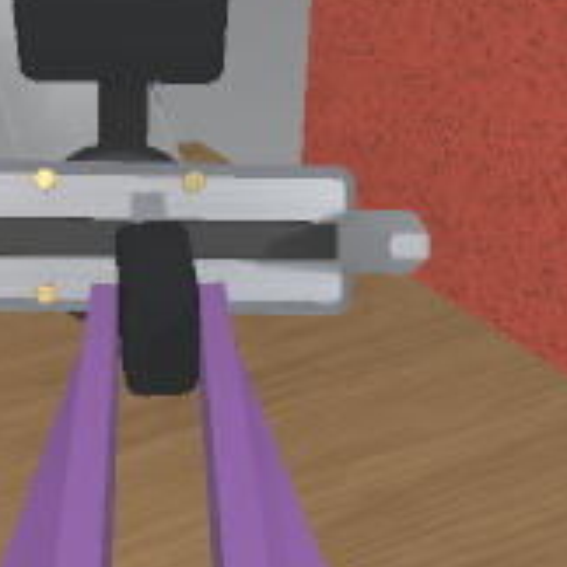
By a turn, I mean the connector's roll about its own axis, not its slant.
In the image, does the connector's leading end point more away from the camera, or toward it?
away
